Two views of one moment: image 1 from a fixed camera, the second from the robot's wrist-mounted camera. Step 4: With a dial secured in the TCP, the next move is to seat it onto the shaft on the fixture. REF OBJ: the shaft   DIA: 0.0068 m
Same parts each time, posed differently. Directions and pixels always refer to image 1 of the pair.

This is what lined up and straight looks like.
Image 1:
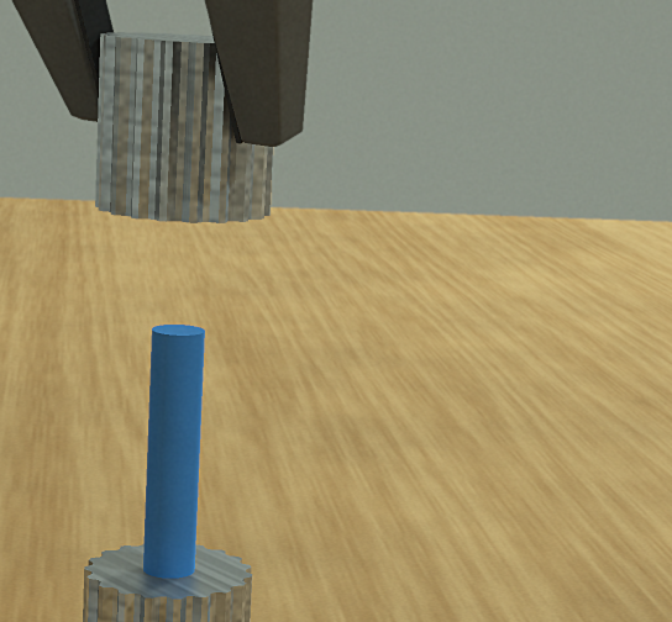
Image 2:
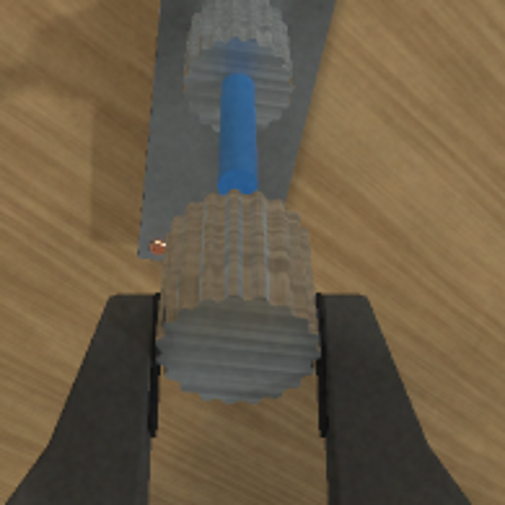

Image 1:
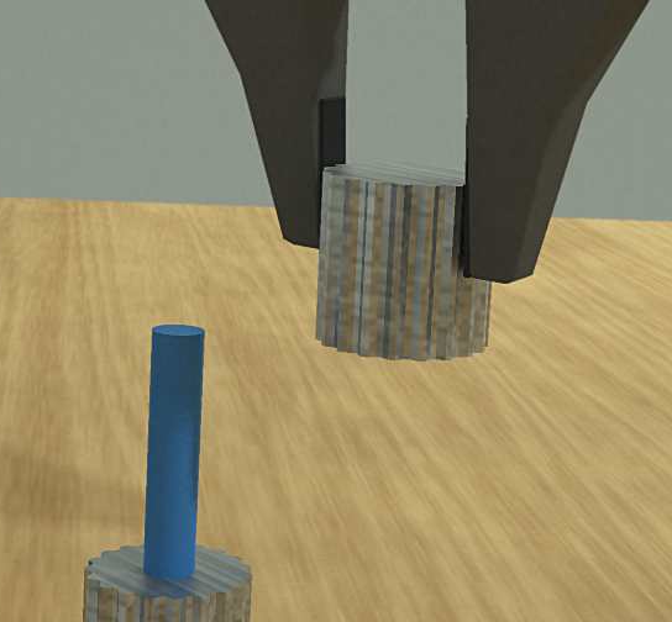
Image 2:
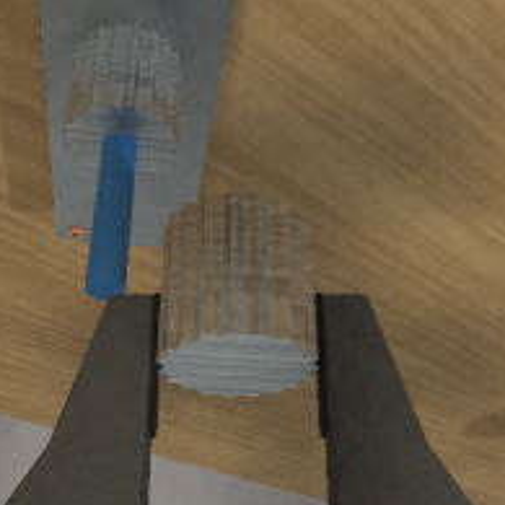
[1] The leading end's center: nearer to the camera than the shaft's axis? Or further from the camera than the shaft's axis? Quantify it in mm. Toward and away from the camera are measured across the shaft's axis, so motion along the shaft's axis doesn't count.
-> Nearer, 1.3 mm

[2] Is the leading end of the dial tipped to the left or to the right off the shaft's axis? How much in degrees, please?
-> Right, 1 degree

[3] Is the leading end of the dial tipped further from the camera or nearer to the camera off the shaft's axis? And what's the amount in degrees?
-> Further, 1 degree
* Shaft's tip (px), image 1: (178, 329)
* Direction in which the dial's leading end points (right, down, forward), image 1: [-0.05, 0.98, 0.21]

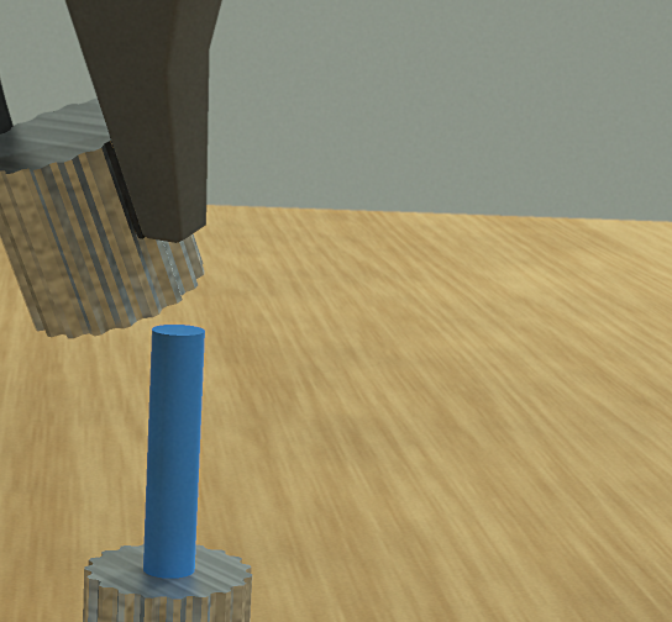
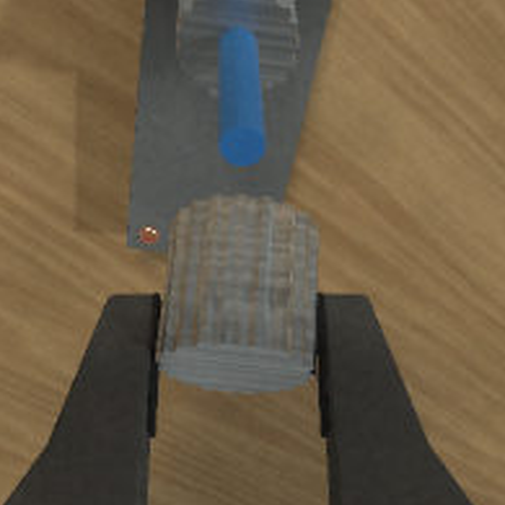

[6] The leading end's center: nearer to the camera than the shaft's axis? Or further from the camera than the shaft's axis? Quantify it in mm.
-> Nearer, 8.1 mm

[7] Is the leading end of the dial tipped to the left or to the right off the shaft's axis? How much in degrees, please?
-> Right, 20 degrees

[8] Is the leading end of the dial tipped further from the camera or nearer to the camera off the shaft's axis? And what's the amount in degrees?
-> Further, 13 degrees
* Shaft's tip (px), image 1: (178, 329)
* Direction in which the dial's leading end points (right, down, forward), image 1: [0.26, 0.87, 0.41]
